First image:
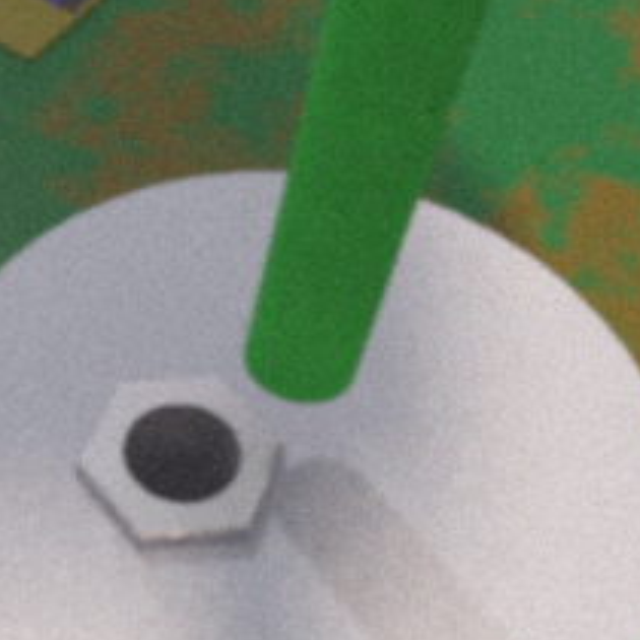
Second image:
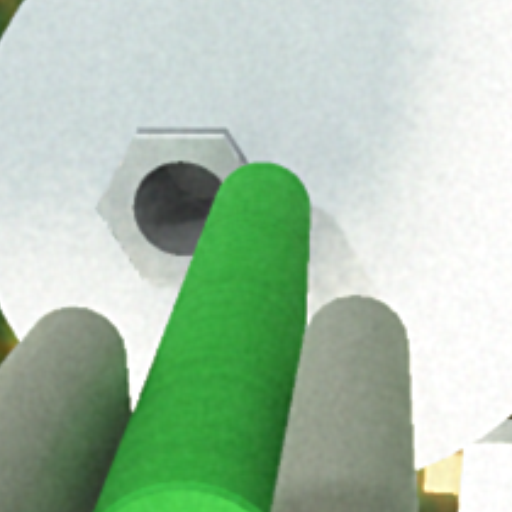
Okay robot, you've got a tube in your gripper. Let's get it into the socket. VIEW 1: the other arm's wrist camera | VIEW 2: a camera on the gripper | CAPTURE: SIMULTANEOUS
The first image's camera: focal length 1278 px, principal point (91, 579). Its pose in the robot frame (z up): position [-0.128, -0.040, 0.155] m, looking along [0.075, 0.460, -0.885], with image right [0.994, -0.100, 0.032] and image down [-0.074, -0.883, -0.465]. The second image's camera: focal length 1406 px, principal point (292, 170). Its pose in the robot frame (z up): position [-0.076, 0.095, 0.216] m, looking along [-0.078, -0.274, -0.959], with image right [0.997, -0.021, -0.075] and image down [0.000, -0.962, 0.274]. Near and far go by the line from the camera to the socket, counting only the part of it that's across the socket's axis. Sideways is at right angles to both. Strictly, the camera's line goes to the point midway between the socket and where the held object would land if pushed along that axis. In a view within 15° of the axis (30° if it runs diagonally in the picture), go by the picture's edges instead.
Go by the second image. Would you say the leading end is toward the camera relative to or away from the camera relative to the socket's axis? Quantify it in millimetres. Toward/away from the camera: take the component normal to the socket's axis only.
toward, 8.0 mm
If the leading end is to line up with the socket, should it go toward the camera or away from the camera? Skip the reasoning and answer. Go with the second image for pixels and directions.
away
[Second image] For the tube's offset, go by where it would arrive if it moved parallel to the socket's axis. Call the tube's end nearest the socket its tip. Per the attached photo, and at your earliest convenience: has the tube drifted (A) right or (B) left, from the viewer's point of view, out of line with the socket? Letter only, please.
A
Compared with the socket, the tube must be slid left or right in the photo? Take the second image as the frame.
Left
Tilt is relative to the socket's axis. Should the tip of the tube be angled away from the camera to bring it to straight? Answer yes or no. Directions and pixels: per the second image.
no
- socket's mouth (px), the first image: (182, 452)
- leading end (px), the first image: (299, 361)
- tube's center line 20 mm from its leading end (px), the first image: (344, 213)
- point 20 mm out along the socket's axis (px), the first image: (201, 341)
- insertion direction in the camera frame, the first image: [-0.03, 0.46, 0.88]
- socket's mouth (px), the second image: (182, 209)
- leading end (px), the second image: (262, 209)
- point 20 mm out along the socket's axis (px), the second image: (158, 258)
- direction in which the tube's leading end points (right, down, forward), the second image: [0.02, -0.17, 0.98]
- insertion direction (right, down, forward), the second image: [0.07, -0.27, 0.96]
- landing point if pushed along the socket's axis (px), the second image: (270, 184)
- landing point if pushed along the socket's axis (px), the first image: (282, 419)
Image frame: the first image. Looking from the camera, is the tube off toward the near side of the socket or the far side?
Far side
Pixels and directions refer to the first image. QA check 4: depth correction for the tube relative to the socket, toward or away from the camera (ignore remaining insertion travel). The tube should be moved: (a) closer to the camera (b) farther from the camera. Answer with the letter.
a
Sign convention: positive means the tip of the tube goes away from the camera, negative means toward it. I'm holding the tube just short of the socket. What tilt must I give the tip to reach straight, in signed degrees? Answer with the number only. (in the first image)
6.7
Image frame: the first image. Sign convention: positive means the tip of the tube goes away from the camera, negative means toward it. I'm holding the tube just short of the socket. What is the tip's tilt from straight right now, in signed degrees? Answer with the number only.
-6.7
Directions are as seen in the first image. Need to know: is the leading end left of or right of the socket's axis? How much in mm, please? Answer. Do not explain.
right, 10.3 mm
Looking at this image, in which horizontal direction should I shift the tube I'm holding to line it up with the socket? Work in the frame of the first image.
To the left.
